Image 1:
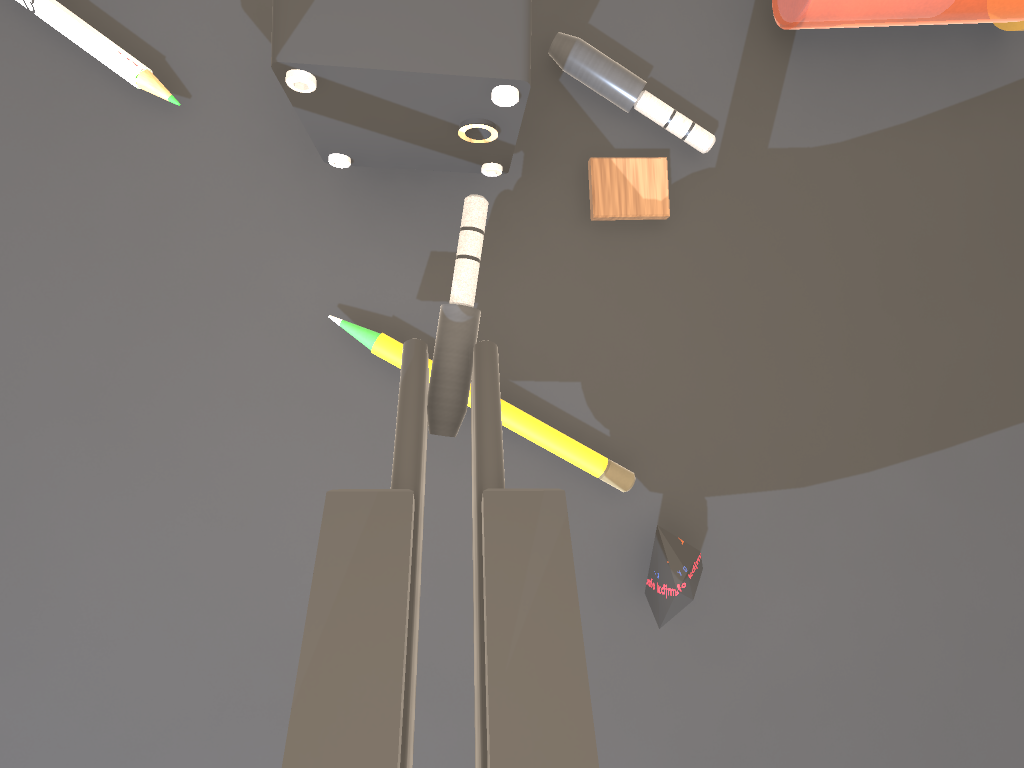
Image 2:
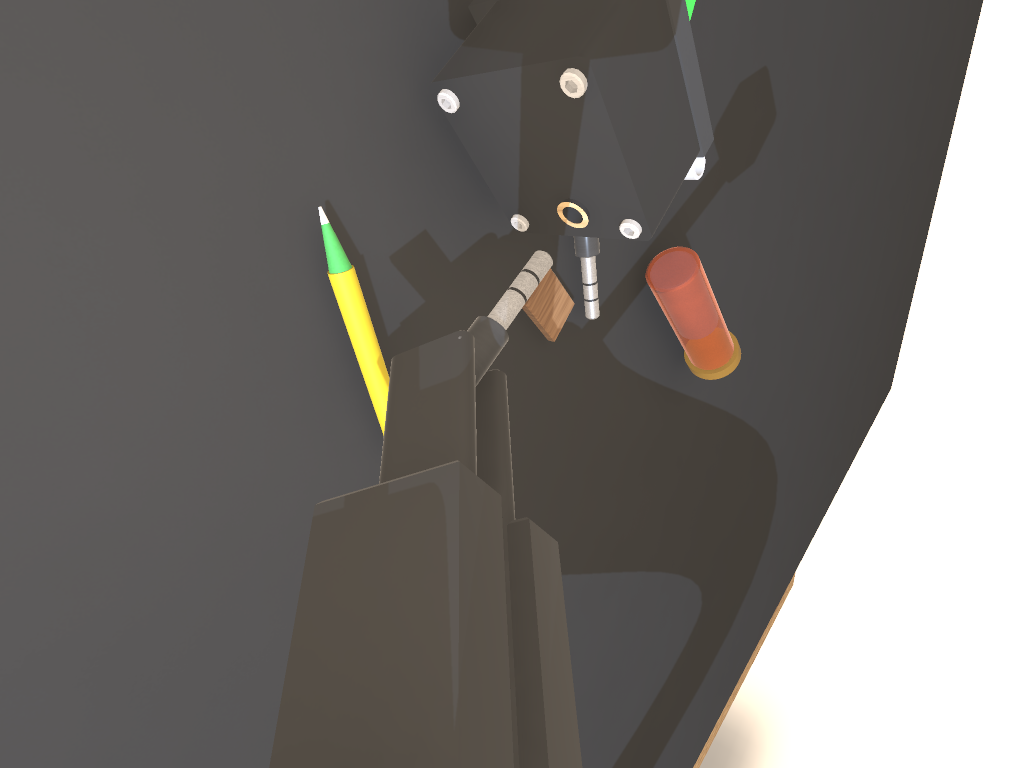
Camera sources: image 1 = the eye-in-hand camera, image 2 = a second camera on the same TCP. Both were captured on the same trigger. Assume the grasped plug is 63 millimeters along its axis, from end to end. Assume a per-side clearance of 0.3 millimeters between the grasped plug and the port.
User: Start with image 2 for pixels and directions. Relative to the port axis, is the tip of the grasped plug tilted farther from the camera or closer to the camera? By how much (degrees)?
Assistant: Farther, 7°
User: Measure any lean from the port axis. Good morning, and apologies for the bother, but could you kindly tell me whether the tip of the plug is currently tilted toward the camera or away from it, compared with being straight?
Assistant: Away
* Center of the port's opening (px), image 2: [572, 215]
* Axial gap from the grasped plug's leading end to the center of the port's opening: 16.7 mm
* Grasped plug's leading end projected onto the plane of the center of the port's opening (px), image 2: [571, 215]
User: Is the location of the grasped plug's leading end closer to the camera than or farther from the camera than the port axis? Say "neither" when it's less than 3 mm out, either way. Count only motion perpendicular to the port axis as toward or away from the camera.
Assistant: neither
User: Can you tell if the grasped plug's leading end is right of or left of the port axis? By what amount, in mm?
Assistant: Left, 0.4 mm
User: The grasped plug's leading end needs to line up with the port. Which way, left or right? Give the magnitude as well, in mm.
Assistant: Right, 0.4 mm
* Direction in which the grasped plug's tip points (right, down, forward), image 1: [0.14, -0.99, 0.07]
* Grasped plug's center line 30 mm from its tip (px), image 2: [492, 329]
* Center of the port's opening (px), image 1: [478, 133]
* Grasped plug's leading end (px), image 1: [477, 197]
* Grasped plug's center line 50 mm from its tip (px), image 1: [449, 384]
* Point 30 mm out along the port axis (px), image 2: [525, 291]
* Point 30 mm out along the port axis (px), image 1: [476, 247]
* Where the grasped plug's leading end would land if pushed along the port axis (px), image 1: [478, 134]
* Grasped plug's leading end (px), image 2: [545, 256]
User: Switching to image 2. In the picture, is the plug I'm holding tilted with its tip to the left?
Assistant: No
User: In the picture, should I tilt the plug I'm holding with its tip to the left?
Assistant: Yes
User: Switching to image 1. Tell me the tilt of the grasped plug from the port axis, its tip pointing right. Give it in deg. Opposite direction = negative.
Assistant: 7
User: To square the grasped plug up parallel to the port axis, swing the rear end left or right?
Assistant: Right
